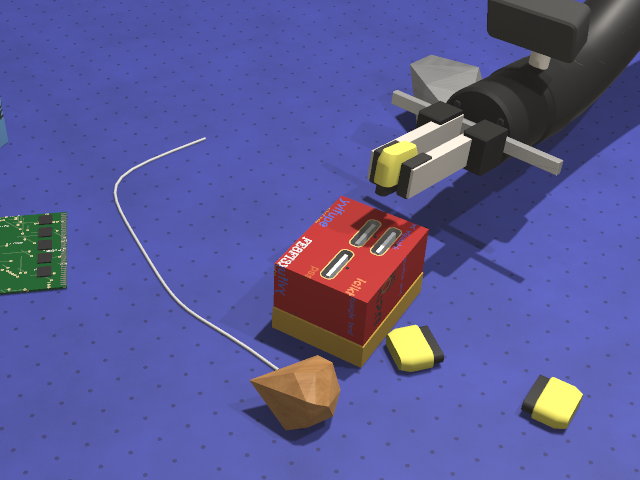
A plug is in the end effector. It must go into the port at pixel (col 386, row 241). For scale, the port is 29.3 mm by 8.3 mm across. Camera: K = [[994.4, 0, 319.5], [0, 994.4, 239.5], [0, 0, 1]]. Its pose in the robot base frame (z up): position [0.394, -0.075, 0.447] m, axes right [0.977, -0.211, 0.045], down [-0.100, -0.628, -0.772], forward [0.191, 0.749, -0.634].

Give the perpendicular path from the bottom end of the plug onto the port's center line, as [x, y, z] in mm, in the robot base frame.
[-4.3, -12.9, 0.0]
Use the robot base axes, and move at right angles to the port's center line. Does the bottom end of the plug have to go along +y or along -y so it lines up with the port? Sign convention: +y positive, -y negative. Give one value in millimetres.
-13
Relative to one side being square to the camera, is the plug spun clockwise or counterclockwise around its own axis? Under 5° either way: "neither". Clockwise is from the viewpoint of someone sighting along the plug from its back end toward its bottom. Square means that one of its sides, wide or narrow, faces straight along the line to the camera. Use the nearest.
clockwise
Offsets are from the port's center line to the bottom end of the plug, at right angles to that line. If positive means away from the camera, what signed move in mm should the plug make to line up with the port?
-14 mm
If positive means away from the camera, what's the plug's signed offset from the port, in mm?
+14 mm
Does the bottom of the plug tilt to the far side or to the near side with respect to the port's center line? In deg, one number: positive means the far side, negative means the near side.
-11
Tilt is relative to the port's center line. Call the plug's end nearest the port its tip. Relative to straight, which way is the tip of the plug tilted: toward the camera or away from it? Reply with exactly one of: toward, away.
toward
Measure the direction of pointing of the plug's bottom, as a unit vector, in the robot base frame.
[-0.13, -0.15, -0.98]
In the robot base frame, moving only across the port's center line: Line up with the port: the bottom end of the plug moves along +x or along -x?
-x
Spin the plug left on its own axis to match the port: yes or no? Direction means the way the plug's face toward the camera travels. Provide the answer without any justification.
no
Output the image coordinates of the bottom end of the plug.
(391, 188)
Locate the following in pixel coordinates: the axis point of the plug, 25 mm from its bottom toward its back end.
(399, 152)
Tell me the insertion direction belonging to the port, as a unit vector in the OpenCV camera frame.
[-0.04, 0.77, 0.63]
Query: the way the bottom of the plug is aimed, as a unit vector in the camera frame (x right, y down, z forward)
[-0.14, 0.86, 0.49]
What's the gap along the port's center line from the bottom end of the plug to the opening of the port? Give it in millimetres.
31 mm
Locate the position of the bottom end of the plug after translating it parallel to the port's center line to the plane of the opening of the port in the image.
(387, 227)
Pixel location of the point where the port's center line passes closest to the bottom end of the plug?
(390, 202)
